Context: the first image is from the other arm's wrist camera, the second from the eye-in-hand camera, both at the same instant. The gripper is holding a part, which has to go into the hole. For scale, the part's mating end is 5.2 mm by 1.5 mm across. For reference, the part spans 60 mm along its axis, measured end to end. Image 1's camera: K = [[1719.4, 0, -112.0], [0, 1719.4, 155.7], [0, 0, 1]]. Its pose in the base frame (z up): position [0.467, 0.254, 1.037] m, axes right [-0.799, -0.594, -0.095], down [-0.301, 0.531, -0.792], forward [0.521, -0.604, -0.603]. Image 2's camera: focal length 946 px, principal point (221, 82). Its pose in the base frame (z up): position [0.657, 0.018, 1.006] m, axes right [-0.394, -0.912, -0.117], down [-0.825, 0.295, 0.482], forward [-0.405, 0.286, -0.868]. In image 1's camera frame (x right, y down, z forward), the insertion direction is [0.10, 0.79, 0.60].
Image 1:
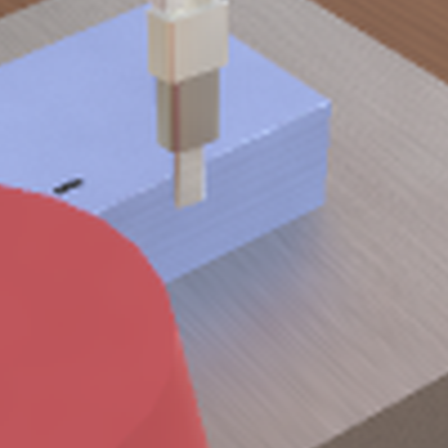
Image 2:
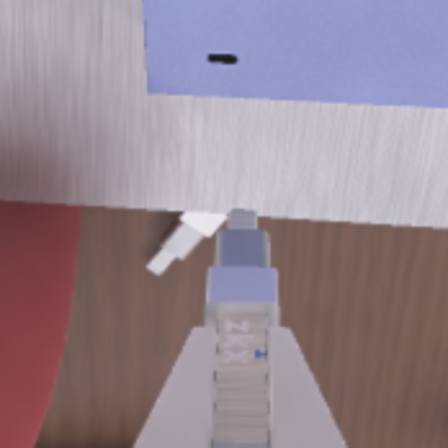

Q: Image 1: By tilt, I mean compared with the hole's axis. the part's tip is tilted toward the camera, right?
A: yes
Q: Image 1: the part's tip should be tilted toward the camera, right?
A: no
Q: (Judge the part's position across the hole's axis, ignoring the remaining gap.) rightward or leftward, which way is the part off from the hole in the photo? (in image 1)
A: rightward
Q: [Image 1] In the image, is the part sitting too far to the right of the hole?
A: Yes
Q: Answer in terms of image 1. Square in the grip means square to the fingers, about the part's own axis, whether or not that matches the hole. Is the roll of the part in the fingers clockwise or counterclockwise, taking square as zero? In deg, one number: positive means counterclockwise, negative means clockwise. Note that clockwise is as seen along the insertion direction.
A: 0
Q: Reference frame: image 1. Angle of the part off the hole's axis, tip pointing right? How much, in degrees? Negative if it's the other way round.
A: 0
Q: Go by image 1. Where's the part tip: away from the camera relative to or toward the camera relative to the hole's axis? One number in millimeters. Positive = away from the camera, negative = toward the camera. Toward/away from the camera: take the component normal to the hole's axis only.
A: -18
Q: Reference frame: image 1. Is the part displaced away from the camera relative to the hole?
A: No
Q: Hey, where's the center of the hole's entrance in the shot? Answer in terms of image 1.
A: (68, 186)
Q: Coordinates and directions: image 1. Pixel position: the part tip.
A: (188, 202)
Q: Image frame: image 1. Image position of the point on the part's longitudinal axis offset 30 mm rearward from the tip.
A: (187, 24)
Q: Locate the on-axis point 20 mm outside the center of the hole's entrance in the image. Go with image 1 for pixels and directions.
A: (64, 89)
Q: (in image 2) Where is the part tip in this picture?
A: (242, 212)
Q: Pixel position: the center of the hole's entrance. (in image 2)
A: (222, 58)
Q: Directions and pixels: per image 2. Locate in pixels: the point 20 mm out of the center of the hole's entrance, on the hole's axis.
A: (208, 116)
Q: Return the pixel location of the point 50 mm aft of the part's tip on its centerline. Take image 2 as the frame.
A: (241, 396)
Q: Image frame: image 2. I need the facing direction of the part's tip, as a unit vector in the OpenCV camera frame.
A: [0.03, -0.36, 0.93]
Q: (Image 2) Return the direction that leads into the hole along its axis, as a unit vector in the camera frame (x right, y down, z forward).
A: [0.12, -0.48, 0.87]
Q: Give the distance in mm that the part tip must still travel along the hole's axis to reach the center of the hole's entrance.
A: 11 mm
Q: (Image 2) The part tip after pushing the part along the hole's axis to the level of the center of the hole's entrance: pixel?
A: (248, 178)
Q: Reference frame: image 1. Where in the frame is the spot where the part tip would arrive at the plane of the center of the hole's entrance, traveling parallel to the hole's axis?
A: (187, 255)
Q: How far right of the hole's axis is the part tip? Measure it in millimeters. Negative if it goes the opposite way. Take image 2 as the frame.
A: 9
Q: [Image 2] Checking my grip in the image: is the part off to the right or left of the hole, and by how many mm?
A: Right, 9 mm
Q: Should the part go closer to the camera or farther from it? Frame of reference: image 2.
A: Closer
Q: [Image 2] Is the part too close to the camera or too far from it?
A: Too far
